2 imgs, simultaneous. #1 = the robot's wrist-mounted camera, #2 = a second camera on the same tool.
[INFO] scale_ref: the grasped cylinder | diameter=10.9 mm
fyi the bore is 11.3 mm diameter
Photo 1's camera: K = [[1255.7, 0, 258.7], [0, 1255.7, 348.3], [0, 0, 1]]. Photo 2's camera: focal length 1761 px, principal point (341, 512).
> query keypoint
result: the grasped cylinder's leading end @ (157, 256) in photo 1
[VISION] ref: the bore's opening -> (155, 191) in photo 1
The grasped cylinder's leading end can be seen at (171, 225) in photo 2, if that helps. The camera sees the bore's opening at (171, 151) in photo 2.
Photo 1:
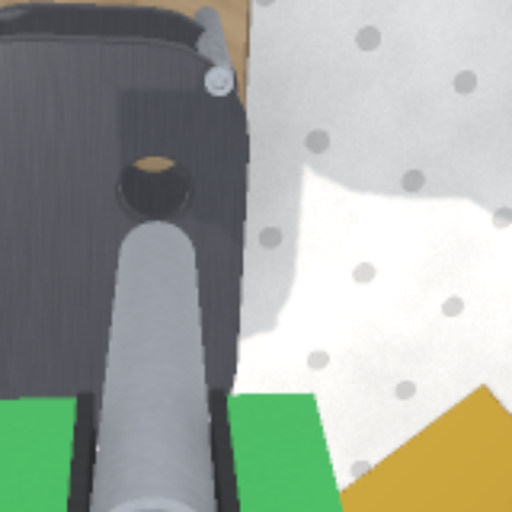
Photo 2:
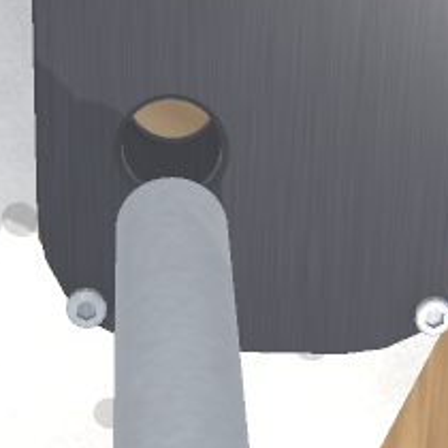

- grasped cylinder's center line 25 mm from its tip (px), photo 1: (156, 312)
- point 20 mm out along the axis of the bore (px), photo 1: (156, 239)
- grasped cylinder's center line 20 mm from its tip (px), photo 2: (176, 324)
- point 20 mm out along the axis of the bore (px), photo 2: (171, 207)
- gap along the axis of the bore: 26.3 mm
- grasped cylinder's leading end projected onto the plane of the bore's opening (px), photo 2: (171, 149)
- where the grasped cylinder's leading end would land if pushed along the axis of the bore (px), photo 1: (155, 192)

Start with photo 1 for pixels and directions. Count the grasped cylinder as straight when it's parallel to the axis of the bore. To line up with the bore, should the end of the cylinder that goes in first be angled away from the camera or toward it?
toward

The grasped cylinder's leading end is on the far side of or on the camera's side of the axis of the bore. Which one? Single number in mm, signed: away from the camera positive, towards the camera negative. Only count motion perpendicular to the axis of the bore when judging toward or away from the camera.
0.1

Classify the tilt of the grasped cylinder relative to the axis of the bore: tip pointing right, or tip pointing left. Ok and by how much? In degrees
1 deg right

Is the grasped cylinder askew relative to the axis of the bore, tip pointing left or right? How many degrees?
1 deg right
